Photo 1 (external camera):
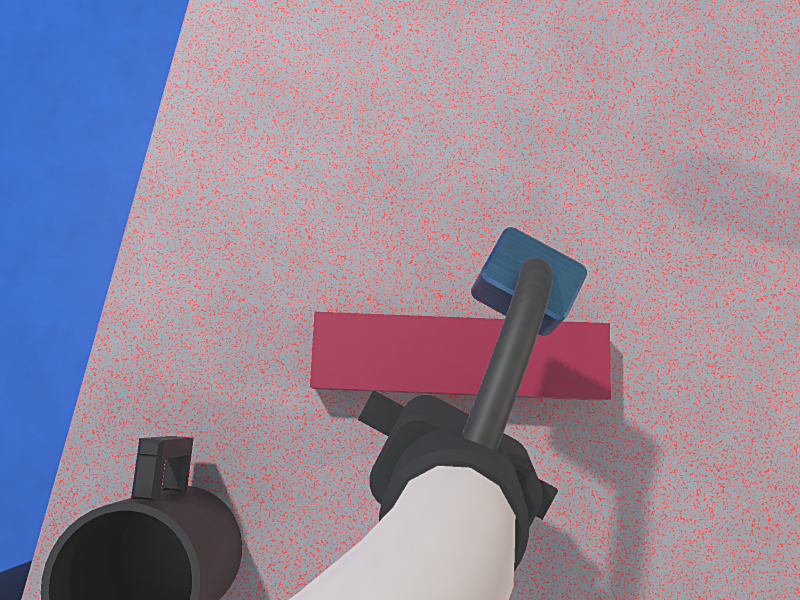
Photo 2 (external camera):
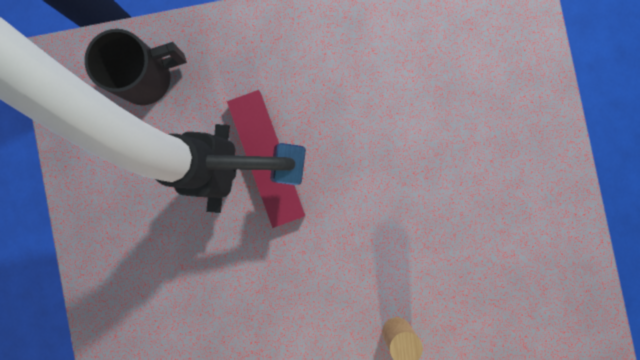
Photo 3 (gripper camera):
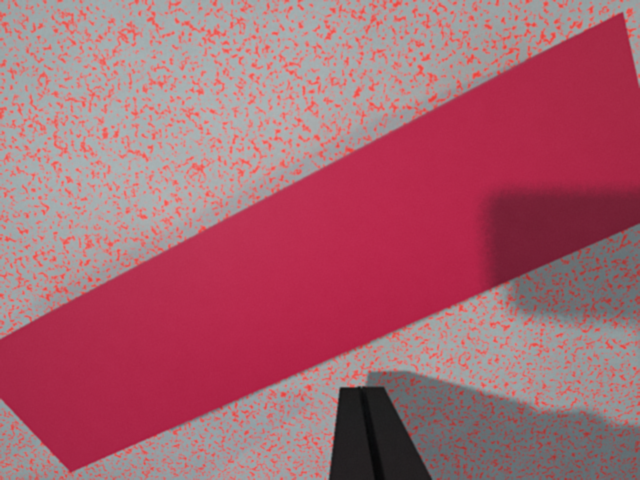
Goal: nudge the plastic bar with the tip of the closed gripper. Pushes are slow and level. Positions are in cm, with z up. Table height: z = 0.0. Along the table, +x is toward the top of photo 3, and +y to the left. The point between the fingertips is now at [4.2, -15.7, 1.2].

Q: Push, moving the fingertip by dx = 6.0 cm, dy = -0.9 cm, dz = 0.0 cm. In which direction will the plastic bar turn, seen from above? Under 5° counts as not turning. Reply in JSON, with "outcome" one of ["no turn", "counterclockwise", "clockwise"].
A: {"outcome": "counterclockwise"}
